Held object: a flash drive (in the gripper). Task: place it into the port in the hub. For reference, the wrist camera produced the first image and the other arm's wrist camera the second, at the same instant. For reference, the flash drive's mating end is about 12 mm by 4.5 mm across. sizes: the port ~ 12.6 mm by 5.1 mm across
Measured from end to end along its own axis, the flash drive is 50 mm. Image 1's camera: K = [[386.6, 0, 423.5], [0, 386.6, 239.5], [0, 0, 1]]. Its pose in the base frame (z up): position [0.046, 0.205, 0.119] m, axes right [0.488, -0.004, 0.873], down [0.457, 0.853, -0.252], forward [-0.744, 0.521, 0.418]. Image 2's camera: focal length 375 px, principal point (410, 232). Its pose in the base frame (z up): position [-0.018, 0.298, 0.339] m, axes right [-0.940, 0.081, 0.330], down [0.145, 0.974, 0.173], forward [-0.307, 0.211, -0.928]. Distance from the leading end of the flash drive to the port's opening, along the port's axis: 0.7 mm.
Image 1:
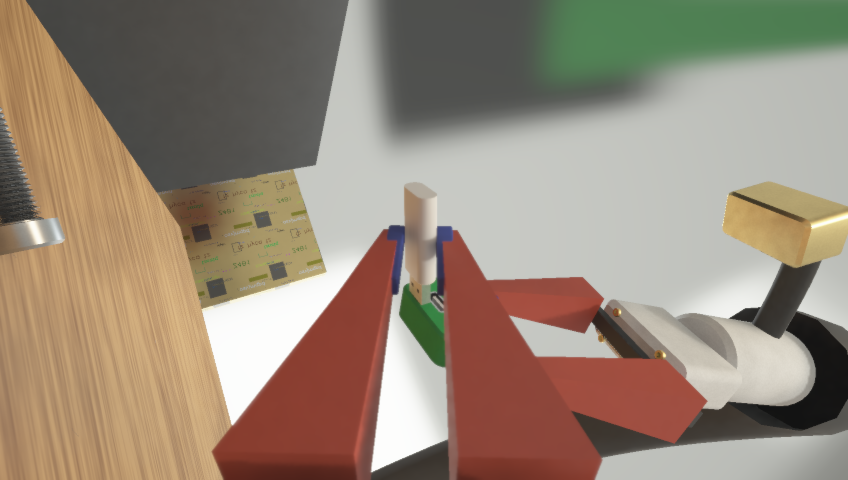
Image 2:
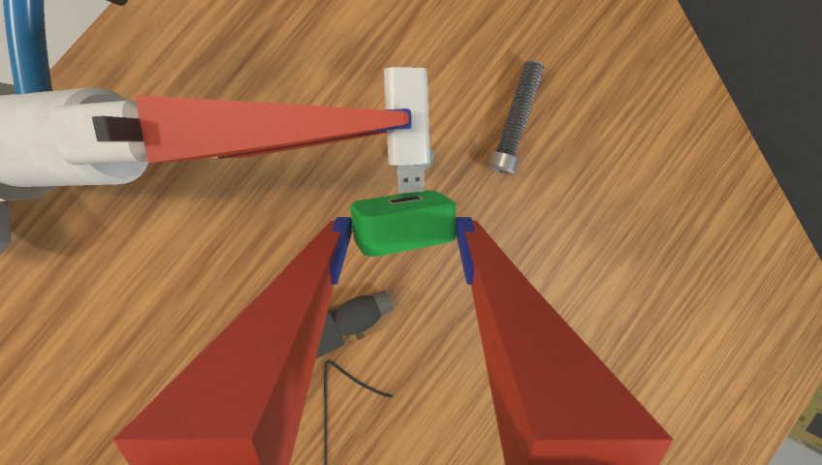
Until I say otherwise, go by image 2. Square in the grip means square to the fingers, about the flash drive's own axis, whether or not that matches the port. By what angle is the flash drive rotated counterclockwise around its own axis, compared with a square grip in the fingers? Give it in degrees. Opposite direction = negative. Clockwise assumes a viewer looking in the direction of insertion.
28
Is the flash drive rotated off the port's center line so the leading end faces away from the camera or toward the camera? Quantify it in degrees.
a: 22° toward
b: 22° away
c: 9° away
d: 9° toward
d
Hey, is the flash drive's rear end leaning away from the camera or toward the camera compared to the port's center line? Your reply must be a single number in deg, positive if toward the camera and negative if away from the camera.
-9
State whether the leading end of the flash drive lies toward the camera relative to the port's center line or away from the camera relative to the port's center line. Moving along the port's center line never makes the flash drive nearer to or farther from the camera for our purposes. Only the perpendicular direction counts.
Away
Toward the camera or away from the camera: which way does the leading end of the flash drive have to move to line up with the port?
Toward
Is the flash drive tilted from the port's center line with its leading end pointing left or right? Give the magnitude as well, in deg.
Left, 1°
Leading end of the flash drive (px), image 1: (419, 296)
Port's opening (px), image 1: (438, 301)
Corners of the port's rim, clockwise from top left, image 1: (426, 294), (435, 292), (450, 309), (440, 311)
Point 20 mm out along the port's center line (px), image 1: (446, 263)
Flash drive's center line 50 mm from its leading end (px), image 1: (420, 191)
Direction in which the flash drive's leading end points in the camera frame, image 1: [-0.01, 0.87, 0.49]
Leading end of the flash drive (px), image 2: (410, 192)
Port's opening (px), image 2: (405, 199)
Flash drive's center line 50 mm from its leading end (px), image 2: (405, 70)
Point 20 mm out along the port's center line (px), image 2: (402, 151)
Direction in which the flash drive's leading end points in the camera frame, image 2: [0.04, 0.97, 0.22]
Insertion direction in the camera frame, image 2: [0.05, 0.93, 0.37]
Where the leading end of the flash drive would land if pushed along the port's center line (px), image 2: (410, 194)
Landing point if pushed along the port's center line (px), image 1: (419, 297)
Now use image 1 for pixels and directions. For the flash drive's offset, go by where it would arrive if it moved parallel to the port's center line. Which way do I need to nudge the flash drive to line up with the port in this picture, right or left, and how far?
Right, 8 mm
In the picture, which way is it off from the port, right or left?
left
